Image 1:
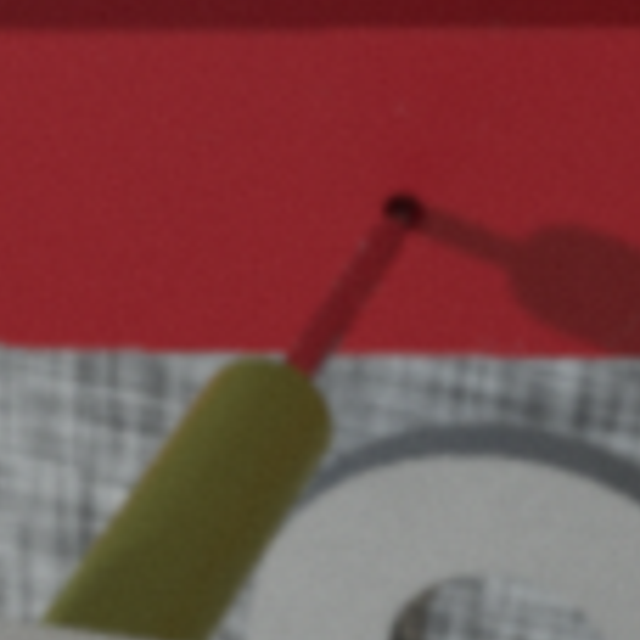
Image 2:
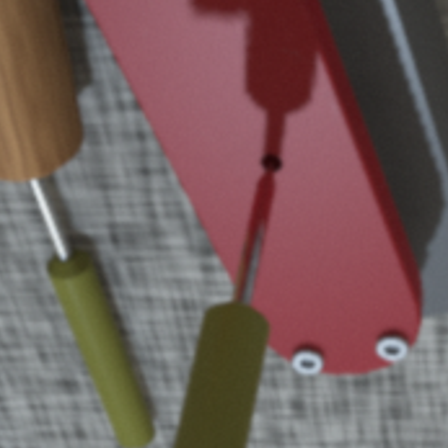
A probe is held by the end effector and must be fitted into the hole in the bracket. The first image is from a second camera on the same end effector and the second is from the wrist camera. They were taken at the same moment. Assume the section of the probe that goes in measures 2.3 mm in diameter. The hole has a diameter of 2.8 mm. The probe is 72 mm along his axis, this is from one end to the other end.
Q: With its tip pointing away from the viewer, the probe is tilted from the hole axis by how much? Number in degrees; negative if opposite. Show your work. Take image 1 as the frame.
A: If it were straight, the probe would be seen about 34° from end-on
It's seen about 33° from end-on
Its tail end leans 34 - 33 = 1° toward the viewer, so its tip points away from the viewer
Answer: +1
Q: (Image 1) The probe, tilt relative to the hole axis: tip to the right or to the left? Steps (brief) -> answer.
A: Tip at (403, 213)
30 mm back along its center line: (239, 461)
If it were straight, that would be at (295, 502)
The difference has a component of 66.5 px to the left
At about 18.29 px/mm, that's 66.5 / 18.29 = 3.6 mm
Its tail end leans asin(3.6 / 30) = 7° that way, so its tip points to the right
Answer: right
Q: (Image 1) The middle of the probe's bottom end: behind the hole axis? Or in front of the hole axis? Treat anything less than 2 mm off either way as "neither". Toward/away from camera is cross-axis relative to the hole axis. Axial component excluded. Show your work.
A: Image 1: tip at (403, 213), hole at (404, 212)
Image 2: tip at (271, 164), hole at (271, 163)
Let g be the gap along the axis, d the offset away from image 1's camera, and s the offset to the right in image 1
s ≈ 0.0 mm
In image 1 it looks 0.1 mm out along the axis: 0.56 g + 0.83 d = 0.1
In image 2 it looks 0.0 mm across the axis (right is positive): 1.0 d - 0.07 s = 0.0
Solving: g = 0.2 mm, d = 0.0 mm
Answer: neither
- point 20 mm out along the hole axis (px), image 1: (335, 396)
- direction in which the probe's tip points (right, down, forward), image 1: [0.25, -0.59, 0.77]
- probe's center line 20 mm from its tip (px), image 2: (244, 289)
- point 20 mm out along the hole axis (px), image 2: (252, 274)
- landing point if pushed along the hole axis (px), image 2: (271, 163)
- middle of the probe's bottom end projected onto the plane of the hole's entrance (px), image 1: (404, 212)
